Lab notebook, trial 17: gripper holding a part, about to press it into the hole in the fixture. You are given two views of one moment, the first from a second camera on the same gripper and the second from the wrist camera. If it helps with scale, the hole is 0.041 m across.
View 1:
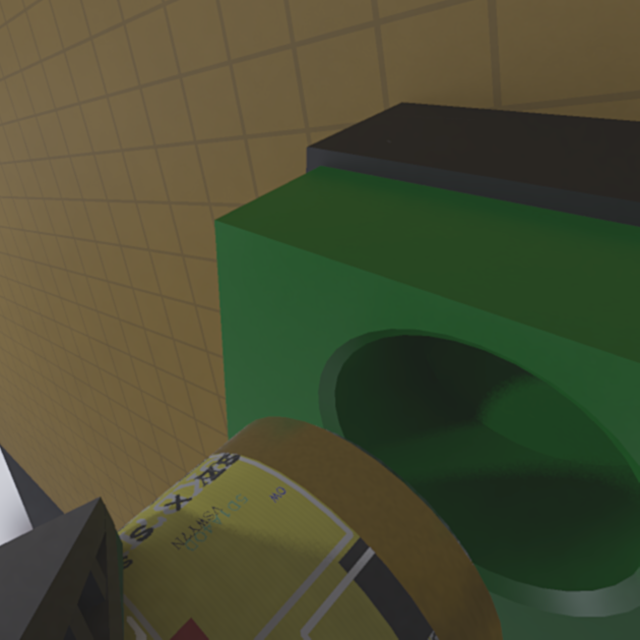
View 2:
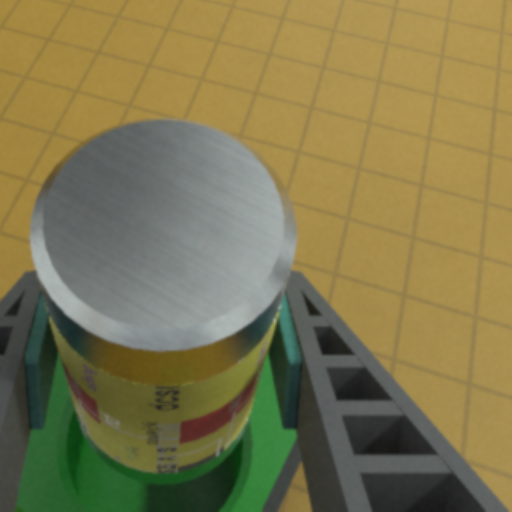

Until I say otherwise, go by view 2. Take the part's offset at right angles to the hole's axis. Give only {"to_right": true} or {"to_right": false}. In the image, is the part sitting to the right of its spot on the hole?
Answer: {"to_right": true}

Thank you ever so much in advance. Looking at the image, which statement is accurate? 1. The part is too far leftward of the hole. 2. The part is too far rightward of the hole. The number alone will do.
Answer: 2

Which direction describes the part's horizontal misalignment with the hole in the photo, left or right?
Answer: Right

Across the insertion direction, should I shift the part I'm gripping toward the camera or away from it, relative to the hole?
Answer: I should shift it toward the camera.

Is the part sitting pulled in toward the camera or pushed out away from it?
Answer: Pushed out away from the camera, 4.1 mm.
